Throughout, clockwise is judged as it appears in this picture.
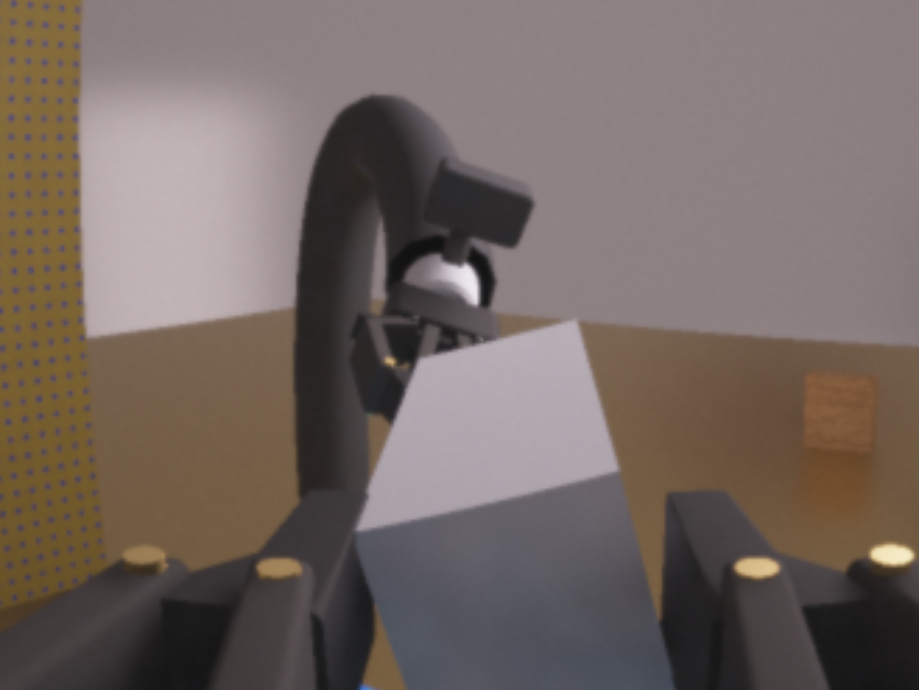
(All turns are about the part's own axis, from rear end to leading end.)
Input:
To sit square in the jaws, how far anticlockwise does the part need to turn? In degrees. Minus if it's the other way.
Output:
-15
